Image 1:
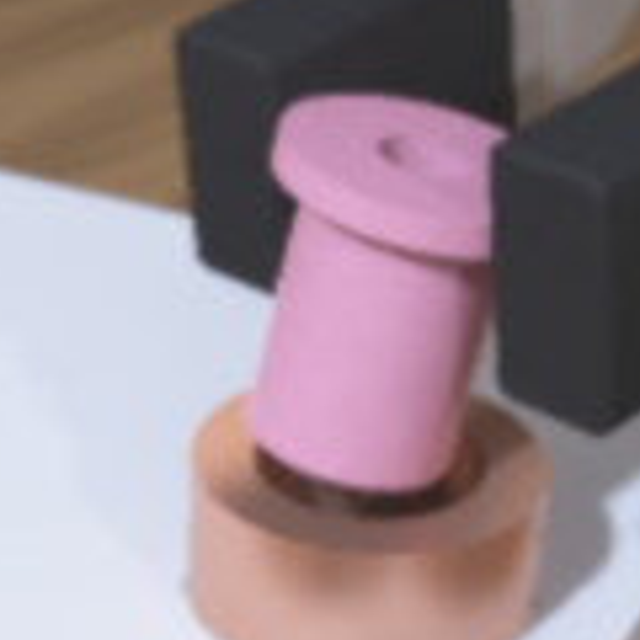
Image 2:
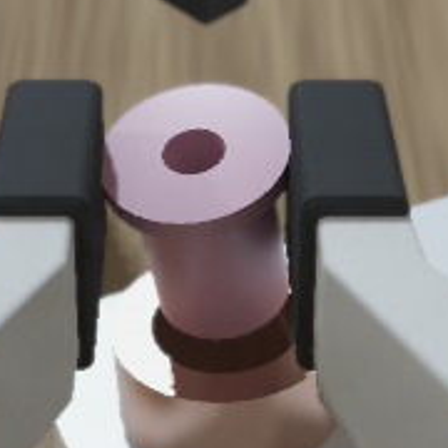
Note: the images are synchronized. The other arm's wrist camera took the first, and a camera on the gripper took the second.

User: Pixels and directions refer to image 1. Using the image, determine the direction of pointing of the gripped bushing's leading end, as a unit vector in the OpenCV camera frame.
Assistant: [-0.22, 0.83, 0.52]
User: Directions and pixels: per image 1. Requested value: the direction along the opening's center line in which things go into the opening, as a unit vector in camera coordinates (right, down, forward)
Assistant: [-0.04, 0.82, 0.58]
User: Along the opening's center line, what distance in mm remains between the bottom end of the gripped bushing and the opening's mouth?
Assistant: 2.3 mm
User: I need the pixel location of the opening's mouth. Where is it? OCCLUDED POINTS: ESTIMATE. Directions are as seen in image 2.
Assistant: (226, 322)
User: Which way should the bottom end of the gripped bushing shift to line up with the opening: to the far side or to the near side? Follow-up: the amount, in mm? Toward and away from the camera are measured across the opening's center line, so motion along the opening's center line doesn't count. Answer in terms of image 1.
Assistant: 1.6 mm to the far side
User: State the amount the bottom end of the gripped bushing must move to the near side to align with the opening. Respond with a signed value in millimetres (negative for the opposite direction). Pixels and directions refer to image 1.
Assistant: -1.6
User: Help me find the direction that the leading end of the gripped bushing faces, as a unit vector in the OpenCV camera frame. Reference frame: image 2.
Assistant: [0.15, 0.71, 0.69]
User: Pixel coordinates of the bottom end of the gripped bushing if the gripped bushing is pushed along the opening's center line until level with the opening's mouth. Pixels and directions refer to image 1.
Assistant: (344, 470)
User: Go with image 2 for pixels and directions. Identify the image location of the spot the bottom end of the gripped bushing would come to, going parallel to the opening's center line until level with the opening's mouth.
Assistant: (225, 306)
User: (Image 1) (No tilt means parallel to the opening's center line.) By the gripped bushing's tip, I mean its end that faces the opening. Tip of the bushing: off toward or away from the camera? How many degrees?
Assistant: Toward, 4°
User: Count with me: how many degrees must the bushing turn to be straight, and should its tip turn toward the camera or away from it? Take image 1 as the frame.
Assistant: 4 degrees, away from the camera.
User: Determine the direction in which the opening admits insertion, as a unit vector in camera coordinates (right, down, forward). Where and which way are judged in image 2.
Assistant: [0.06, 0.82, 0.56]
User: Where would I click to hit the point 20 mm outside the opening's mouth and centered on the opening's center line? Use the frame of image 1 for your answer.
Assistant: (393, 140)
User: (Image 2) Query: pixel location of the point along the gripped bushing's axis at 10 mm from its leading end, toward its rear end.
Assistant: (207, 211)
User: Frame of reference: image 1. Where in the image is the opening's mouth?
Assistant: (369, 457)
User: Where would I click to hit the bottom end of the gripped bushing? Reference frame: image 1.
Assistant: (347, 435)
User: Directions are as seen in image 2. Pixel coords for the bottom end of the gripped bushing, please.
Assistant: (223, 286)
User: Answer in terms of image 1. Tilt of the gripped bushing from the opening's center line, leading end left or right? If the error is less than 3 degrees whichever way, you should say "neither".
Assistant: Left
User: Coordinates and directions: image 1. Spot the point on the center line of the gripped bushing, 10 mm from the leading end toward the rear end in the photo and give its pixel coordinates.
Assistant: (391, 278)
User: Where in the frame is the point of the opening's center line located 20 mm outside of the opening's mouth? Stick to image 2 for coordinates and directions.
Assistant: (213, 138)
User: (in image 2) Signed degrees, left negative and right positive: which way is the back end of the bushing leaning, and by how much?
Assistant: -6°
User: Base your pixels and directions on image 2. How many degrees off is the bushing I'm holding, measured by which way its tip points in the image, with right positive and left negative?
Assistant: 6°
